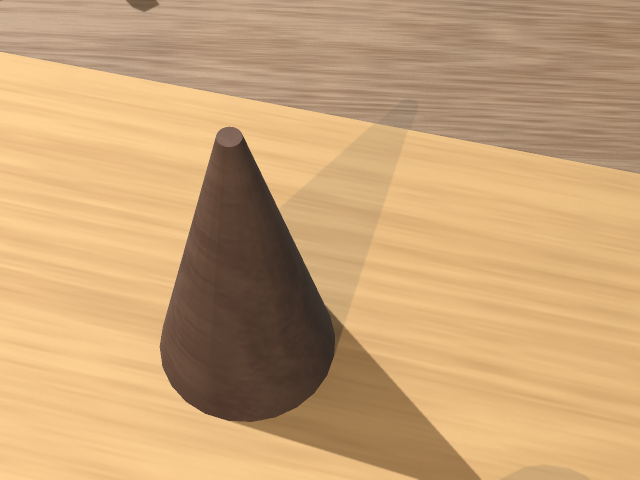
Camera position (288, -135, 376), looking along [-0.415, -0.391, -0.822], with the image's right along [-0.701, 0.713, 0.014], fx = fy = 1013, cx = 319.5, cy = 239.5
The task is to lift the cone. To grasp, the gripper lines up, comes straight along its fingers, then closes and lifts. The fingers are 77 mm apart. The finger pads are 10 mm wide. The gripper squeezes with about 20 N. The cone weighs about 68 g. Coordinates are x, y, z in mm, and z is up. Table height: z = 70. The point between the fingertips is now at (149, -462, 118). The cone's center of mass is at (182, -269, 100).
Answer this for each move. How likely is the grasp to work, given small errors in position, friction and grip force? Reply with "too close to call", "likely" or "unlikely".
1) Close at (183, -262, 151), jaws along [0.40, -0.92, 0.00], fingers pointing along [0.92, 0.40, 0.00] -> likely
